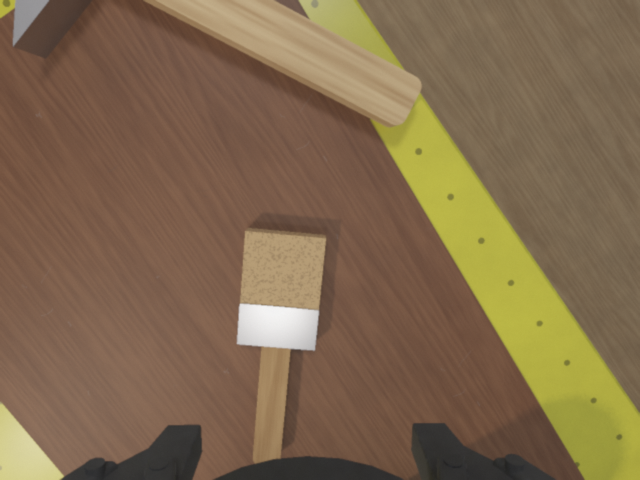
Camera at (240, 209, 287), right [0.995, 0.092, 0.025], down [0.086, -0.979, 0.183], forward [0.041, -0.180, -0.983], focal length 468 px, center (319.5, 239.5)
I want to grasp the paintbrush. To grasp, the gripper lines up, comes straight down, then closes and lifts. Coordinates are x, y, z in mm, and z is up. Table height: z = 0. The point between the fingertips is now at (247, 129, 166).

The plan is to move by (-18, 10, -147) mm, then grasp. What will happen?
The fingers miss it, and close on air.

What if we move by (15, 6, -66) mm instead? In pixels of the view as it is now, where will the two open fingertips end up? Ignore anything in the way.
(273, 335) and (415, 335)
